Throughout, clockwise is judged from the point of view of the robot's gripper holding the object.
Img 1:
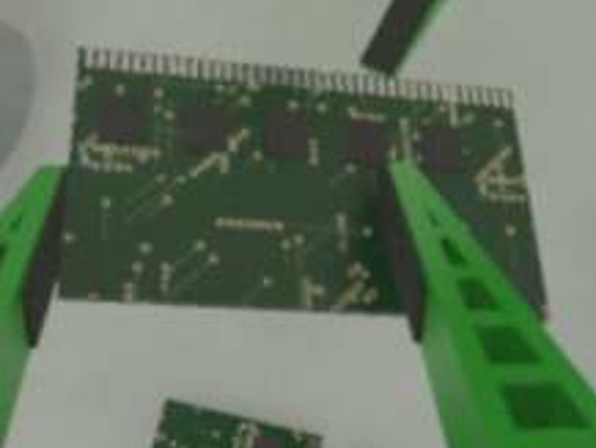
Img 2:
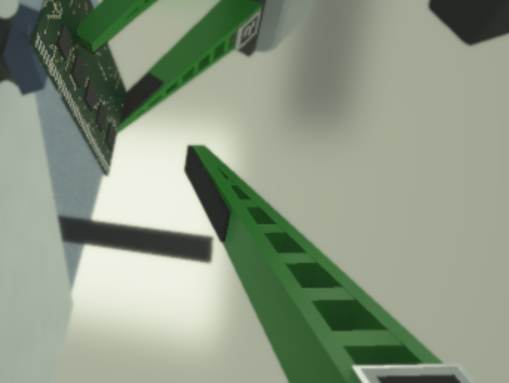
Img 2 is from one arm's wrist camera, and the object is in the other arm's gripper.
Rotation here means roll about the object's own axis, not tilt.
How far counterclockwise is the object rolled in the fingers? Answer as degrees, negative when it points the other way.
-10
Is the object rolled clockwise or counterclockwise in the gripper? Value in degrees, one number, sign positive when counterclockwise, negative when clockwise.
-10
